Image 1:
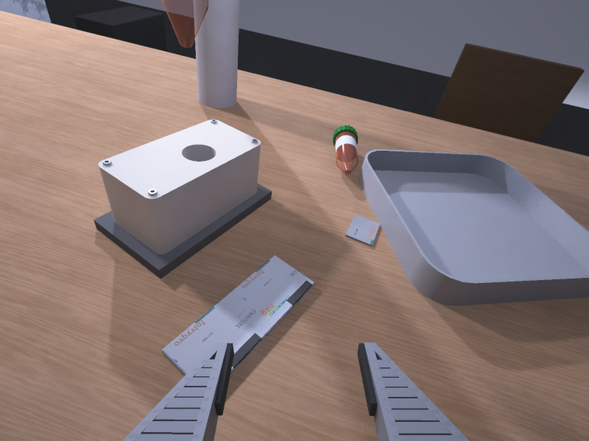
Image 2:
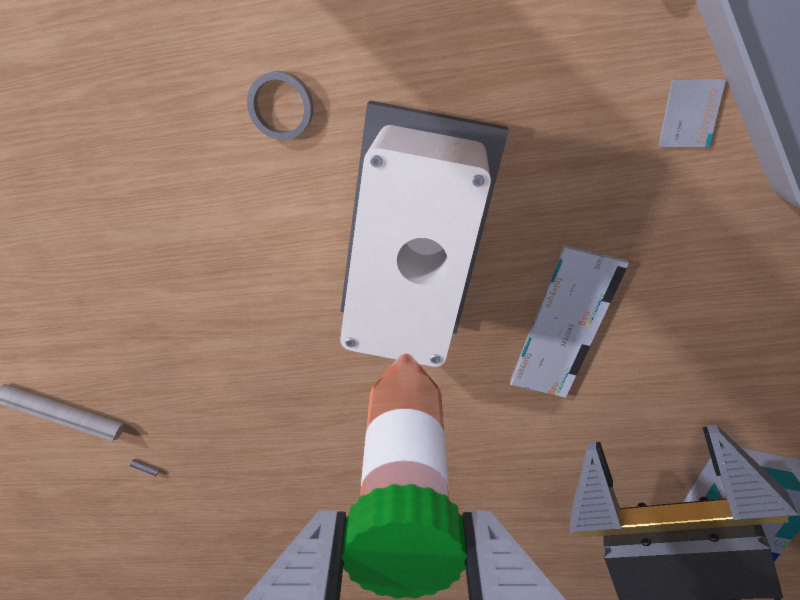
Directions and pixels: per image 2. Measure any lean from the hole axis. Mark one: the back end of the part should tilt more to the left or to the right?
left
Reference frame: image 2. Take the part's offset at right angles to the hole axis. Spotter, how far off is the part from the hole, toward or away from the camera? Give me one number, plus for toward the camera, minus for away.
-5.6 mm
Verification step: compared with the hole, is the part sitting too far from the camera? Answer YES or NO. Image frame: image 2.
YES
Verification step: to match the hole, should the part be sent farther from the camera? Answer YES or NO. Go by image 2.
NO
